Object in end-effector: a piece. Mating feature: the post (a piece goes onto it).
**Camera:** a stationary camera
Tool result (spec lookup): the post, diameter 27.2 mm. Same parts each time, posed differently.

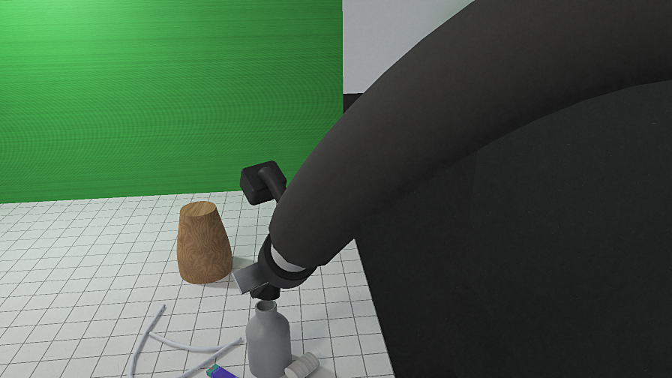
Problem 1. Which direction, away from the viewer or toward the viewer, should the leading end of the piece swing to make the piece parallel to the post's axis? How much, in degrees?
away, 11°
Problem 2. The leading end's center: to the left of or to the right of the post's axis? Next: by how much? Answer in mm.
right, 2.9 mm
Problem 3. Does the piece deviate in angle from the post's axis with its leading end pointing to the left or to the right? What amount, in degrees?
left, 9°
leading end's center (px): x=267, y=295
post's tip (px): x=265, y=305
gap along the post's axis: 18.3 mm

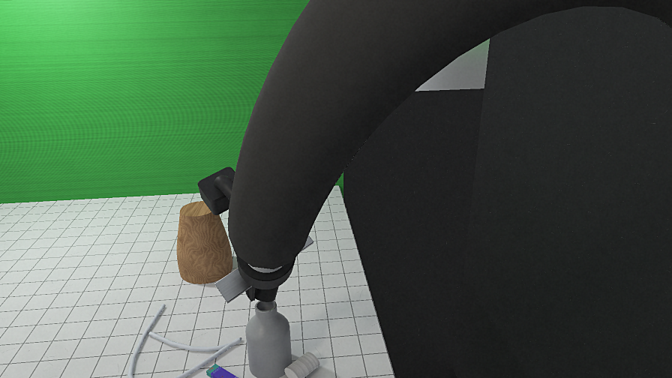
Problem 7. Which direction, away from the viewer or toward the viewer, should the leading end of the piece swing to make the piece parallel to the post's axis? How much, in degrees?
away, 8°
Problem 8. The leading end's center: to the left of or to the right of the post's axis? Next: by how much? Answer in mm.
left, 2.2 mm
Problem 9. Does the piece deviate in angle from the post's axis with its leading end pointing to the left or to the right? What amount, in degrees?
left, 19°
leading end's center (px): x=263, y=295
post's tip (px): x=265, y=305
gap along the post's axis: 15.5 mm
